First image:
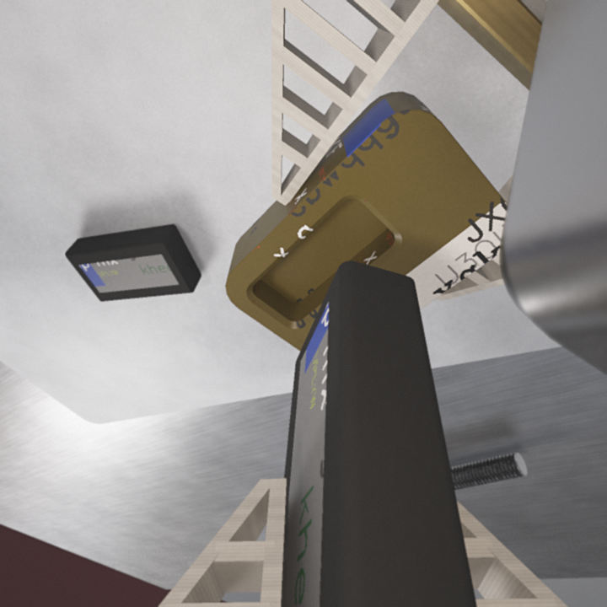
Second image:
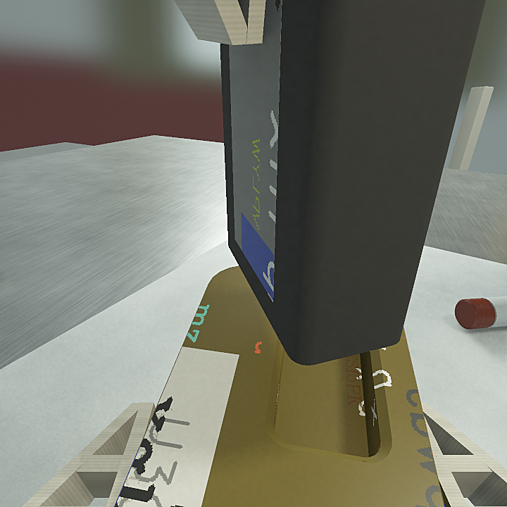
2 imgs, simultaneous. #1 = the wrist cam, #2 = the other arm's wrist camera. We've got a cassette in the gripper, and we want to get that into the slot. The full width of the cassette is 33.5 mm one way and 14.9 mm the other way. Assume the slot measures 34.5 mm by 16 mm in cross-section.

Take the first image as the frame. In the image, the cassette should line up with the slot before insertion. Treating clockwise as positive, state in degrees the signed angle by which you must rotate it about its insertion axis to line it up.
+27°
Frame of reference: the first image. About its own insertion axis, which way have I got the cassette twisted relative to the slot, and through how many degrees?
Counterclockwise, through 27 degrees.
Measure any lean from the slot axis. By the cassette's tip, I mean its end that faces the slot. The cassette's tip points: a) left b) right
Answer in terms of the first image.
b
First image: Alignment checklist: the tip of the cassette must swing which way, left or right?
left
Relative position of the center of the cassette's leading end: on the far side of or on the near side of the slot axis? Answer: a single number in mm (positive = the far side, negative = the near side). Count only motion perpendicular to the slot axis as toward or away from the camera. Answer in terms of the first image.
4.6
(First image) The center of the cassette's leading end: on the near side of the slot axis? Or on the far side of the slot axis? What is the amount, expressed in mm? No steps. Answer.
Far side, 4.6 mm
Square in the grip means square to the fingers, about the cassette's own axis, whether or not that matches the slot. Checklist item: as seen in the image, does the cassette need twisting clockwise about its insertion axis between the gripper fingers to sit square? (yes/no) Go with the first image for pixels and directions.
No
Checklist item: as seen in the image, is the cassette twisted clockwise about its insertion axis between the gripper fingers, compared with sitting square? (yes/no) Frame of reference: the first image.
Yes
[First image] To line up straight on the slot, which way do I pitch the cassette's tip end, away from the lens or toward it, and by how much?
Away from the lens, 6°
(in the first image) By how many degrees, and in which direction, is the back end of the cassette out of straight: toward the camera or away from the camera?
6°, away from the camera
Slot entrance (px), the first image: (320, 269)
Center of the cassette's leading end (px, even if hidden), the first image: (348, 324)
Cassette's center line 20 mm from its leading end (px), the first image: (350, 406)
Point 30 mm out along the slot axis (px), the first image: (326, 361)
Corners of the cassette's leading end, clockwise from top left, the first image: (346, 260), (411, 278), (351, 374), (298, 361)
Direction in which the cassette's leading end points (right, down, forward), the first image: [0.06, -0.69, 0.72]
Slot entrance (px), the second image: (327, 350)
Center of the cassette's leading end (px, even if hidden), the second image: (296, 286)
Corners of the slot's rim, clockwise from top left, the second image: (291, 284), (364, 292), (384, 456), (271, 436)
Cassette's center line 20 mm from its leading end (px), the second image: (305, 158)
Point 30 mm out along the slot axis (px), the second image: (355, 203)
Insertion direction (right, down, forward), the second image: [0.00, 0.81, 0.58]
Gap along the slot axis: 15.2 mm
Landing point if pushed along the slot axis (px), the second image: (290, 349)
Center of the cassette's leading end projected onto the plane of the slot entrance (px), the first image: (343, 283)
